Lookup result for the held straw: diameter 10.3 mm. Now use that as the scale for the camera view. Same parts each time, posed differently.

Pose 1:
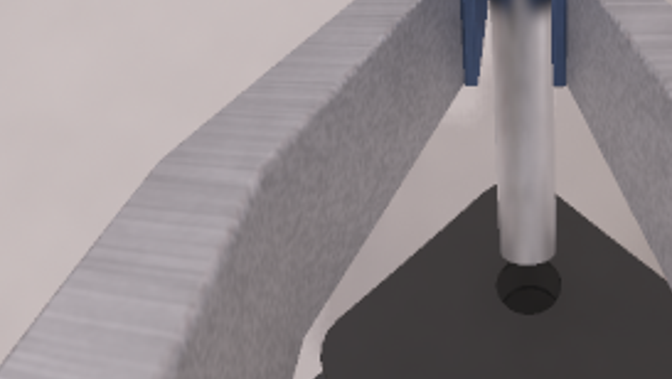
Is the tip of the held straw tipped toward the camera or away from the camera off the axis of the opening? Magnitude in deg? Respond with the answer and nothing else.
Toward, 34 degrees

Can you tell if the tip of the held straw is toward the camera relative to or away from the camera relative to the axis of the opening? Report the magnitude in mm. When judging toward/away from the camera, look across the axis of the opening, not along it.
Away, 3 mm

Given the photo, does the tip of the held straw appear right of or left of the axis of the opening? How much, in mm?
0 mm

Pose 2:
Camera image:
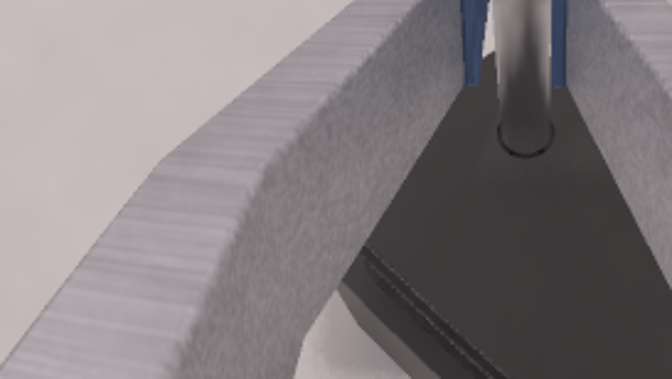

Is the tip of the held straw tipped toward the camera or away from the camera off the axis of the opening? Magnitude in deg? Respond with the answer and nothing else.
0 degrees

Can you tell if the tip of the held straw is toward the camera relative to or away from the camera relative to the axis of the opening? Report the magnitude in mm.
0 mm

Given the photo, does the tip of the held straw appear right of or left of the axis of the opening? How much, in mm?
0 mm

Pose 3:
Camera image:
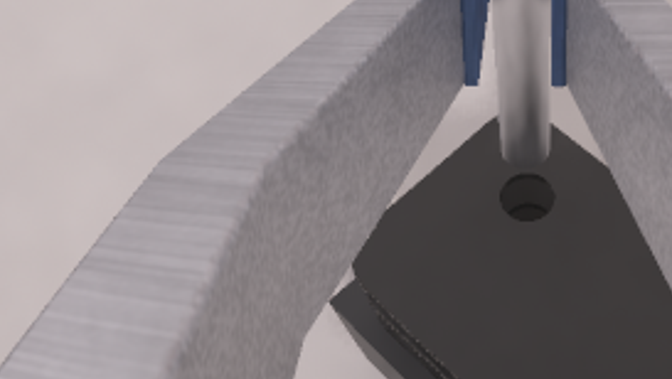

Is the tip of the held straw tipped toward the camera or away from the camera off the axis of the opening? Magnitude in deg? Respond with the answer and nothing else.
Toward, 4 degrees

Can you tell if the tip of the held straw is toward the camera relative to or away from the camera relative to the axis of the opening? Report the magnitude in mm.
Away, 2 mm

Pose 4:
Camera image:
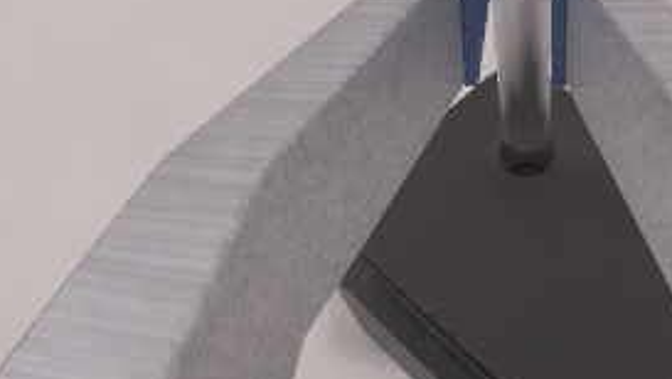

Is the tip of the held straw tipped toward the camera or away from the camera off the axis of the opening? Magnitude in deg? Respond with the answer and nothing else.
0 degrees

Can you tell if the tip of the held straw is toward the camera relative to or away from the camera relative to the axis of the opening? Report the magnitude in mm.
0 mm

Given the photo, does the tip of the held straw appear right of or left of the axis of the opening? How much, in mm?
0 mm

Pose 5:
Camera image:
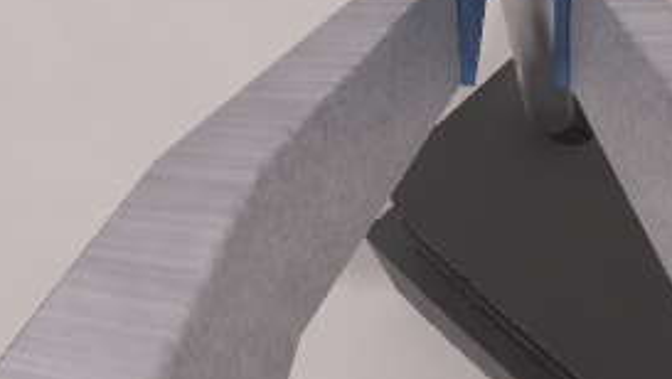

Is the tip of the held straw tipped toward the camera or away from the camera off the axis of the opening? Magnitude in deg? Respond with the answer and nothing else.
0 degrees

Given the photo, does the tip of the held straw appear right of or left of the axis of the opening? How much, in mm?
Left, 4 mm
